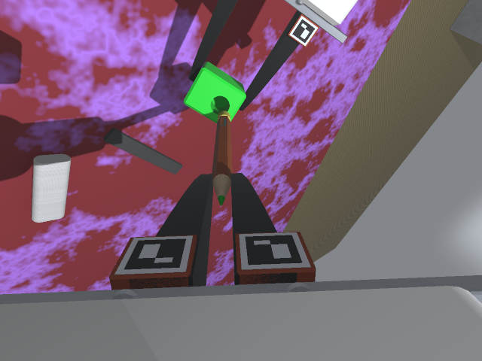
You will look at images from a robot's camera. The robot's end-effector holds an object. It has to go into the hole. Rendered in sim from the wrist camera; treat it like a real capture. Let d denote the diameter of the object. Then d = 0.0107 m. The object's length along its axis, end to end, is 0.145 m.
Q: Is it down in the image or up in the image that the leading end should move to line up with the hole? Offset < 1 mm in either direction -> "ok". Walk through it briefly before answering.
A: Leading end at (224, 116), hole at (220, 105)
Gap along the axis ≈ 4.7 mm
Pushed straight in, it lands at (224, 115)
Its miss has a component of 10.0 px down in the image
Scale that way ≈ 1.18 px/mm
Offset = 10.0 / 1.18 = 8.5 mm
So: Up
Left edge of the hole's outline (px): (210, 105)
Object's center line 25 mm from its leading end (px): (223, 125)
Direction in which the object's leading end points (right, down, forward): [-0.04, -0.44, 0.90]
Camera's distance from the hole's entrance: 27.4 cm
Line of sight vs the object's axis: 15°
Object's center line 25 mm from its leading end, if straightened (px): (223, 125)
